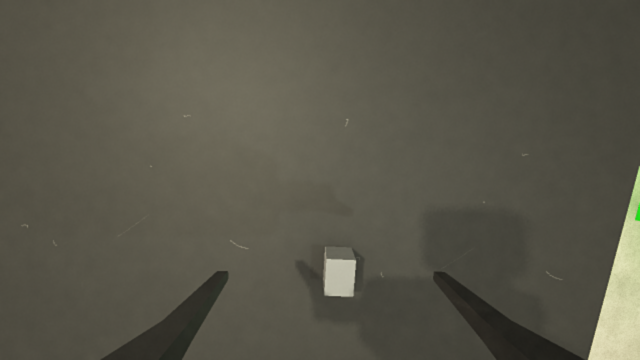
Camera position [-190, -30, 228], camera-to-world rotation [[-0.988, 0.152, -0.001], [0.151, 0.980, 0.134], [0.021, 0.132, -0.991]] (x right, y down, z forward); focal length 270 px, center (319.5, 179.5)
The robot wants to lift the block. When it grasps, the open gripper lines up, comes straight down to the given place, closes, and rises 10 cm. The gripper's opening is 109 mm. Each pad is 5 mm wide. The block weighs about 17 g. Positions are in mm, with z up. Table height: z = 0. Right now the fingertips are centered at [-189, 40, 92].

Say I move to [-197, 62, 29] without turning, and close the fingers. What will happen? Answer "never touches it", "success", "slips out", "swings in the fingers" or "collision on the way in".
never touches it

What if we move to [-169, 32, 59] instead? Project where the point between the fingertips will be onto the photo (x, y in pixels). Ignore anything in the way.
[297, 243]

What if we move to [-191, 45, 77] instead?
[335, 269]

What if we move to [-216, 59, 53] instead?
[371, 267]
